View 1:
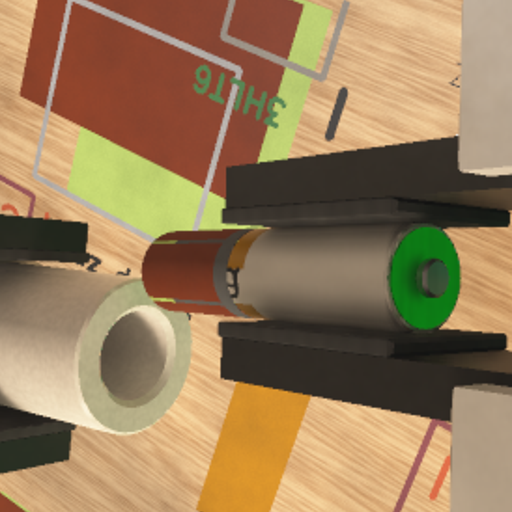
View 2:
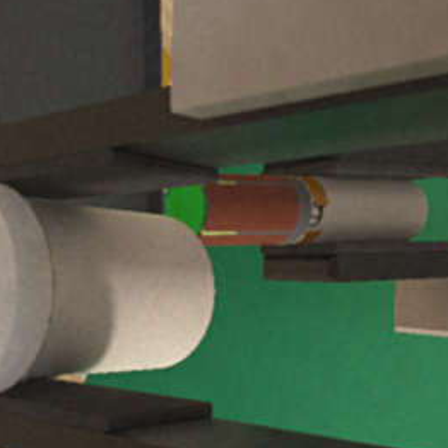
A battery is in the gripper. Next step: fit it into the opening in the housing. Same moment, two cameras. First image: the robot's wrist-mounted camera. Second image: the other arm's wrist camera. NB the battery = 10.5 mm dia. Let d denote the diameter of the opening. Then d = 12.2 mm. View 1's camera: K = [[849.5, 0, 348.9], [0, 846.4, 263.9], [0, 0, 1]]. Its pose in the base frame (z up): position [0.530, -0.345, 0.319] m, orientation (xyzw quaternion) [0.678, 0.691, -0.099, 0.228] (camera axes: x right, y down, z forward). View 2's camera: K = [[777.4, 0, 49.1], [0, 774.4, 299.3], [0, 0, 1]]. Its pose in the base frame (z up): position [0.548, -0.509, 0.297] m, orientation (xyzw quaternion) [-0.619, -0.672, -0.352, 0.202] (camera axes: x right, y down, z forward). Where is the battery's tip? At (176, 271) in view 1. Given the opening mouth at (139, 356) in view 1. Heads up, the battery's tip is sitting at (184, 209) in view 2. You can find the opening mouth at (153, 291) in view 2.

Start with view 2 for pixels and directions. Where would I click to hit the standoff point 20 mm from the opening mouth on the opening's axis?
(239, 293)
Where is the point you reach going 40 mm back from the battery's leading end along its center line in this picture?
(385, 210)
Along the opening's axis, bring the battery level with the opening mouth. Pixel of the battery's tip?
(158, 205)
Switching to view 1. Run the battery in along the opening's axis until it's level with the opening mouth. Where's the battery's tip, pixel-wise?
(144, 267)
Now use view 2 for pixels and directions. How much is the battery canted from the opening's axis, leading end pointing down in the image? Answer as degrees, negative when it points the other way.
4.5
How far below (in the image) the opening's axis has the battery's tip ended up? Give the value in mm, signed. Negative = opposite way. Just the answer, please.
-12.0
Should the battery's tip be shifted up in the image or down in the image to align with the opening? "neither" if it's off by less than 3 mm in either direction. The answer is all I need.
Down
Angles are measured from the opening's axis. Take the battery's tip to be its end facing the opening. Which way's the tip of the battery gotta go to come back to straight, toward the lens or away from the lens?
Toward
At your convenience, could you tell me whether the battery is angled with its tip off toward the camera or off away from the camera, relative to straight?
Away
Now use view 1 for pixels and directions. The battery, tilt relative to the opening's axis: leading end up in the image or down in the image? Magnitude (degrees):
Down, 1.4°
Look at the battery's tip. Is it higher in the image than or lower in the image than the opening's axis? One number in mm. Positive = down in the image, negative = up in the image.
-11.9
